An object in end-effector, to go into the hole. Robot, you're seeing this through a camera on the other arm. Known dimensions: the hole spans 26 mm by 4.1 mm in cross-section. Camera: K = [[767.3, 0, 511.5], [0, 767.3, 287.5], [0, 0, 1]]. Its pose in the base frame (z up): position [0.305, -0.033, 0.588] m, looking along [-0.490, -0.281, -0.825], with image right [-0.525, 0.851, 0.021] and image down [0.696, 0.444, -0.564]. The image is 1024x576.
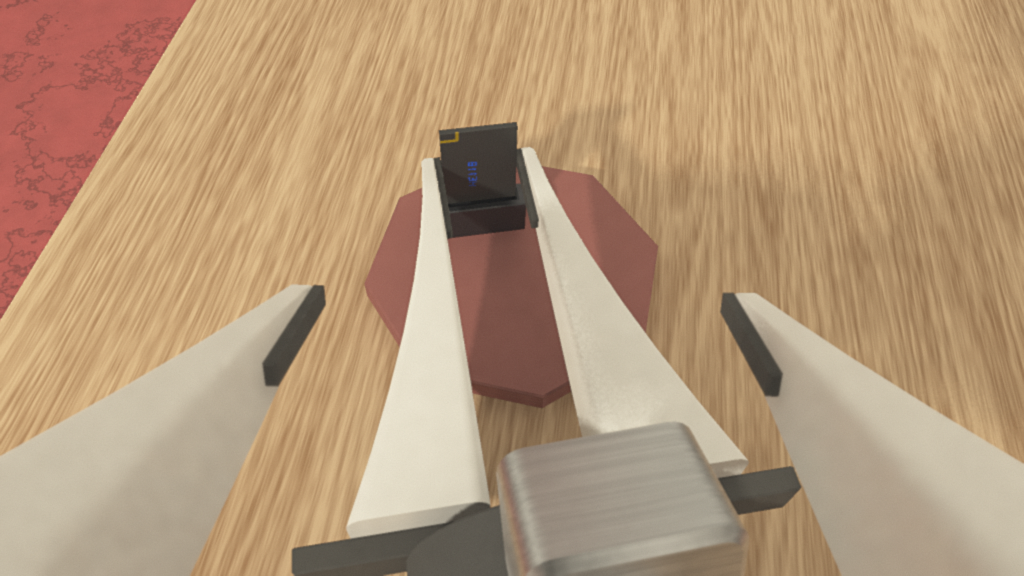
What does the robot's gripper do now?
It's lined up and straight, so guide it straight in.

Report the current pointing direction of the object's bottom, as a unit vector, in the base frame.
[0.00, 0.00, -1.00]

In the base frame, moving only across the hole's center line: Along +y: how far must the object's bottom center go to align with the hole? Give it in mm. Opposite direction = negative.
0

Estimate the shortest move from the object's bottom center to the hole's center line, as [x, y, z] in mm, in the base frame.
[0.2, -0.5, 0.0]
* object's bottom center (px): (479, 198)
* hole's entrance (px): (478, 198)
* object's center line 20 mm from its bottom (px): (478, 155)
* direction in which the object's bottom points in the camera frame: [-0.02, 0.57, 0.82]

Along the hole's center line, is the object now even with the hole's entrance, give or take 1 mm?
yes
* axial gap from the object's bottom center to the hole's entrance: 0 mm
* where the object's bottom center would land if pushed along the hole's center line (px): (479, 198)
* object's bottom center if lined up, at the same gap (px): (478, 197)
